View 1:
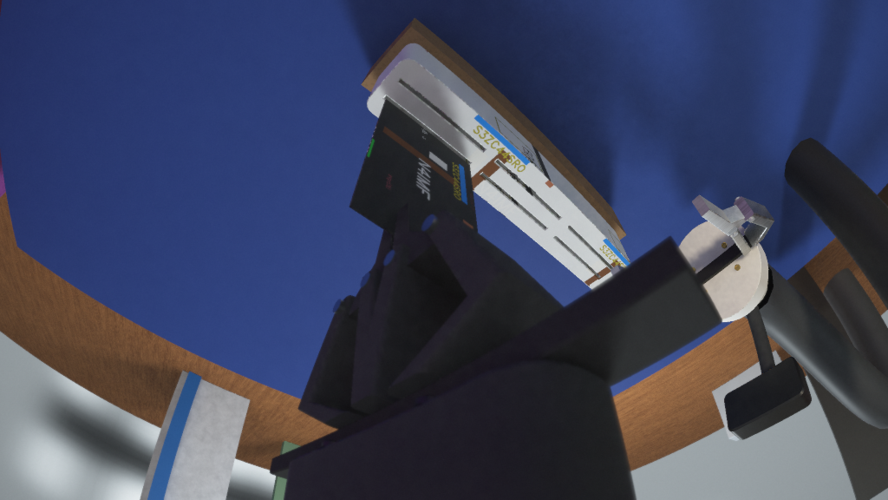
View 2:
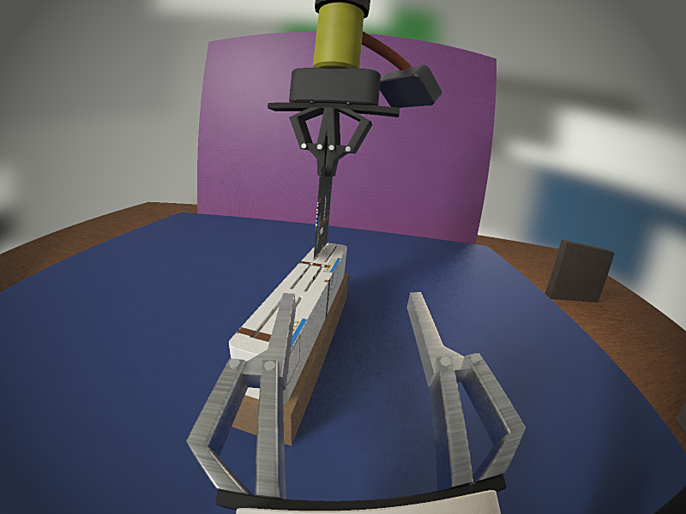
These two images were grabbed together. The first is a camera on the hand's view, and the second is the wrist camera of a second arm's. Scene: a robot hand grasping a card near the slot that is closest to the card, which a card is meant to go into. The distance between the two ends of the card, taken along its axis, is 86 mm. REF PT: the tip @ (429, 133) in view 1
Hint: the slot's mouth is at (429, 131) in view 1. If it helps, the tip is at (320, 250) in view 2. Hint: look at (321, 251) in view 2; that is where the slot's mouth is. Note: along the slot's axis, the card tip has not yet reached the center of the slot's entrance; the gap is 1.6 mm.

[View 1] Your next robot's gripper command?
It's lined up and straight, so guide it straight in.
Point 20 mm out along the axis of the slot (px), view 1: (428, 149)
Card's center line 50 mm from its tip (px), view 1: (426, 189)
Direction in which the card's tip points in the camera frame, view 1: [0.00, -0.66, 0.75]
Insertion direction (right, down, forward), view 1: [0.00, -0.66, 0.75]
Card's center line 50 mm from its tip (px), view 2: (324, 201)
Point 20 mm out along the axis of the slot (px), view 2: (322, 232)
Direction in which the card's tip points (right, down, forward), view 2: [-0.08, 0.94, 0.33]
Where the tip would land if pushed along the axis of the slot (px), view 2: (320, 251)
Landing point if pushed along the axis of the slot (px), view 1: (429, 131)
